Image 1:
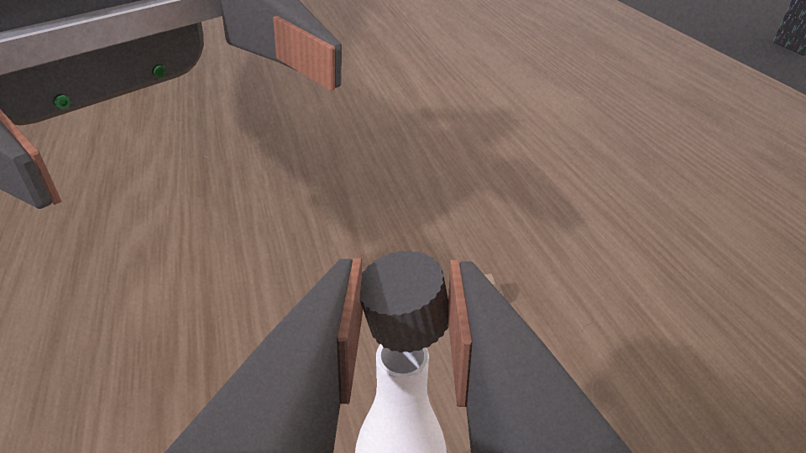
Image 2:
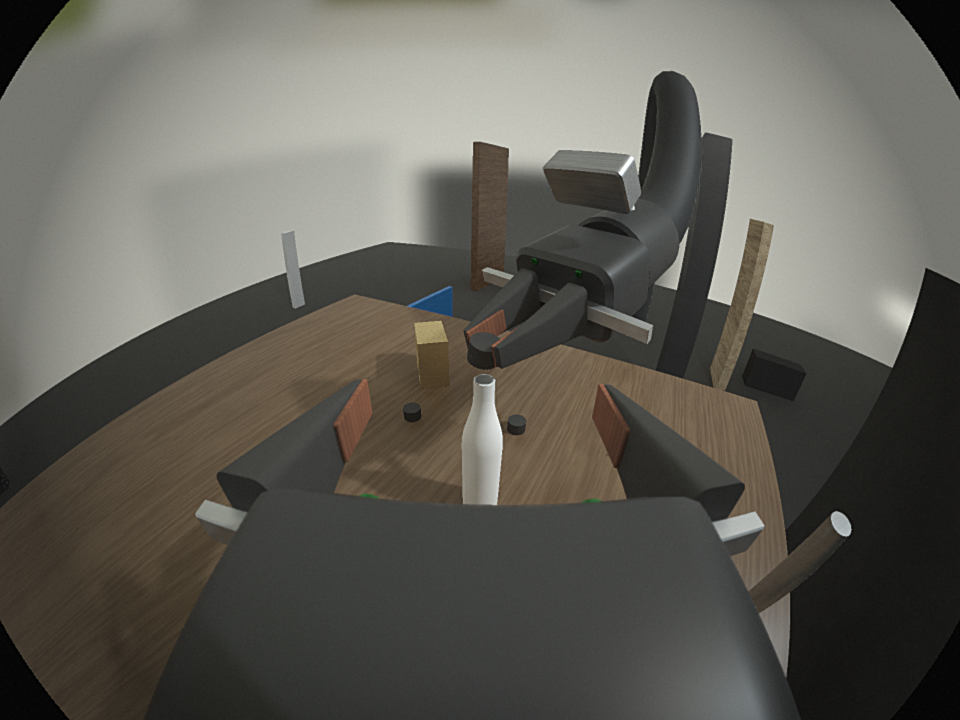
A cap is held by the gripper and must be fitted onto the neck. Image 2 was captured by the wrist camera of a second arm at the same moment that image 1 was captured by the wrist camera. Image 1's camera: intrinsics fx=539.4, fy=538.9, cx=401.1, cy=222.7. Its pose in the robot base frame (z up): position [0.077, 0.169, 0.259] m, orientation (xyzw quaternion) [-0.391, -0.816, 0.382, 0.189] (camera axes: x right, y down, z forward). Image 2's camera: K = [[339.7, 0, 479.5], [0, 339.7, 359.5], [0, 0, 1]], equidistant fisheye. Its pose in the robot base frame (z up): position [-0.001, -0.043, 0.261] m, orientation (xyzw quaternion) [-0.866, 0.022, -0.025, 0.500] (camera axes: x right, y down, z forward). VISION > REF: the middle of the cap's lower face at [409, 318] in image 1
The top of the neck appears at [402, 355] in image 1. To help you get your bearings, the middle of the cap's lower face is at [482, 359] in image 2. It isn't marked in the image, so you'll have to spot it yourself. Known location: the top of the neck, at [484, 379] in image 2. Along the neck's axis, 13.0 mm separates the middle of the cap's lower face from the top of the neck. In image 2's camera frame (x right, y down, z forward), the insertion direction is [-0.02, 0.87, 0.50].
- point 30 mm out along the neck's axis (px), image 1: [404, 263]
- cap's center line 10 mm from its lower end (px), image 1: [401, 288]
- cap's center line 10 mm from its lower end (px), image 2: [485, 344]
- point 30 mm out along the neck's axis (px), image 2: [486, 332]
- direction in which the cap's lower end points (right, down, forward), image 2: [-0.15, 0.78, 0.61]
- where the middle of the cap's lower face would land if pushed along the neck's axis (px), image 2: [482, 378]
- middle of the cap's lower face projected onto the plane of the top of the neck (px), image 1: [408, 354]
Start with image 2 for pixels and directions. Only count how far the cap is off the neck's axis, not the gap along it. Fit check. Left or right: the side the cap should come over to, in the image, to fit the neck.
Right
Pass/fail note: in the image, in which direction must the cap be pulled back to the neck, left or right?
Right
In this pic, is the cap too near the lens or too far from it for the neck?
Too far
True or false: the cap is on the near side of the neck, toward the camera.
False
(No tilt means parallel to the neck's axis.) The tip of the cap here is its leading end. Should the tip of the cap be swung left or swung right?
It should be swung right.
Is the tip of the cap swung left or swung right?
It's swung left.
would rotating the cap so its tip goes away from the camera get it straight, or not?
no
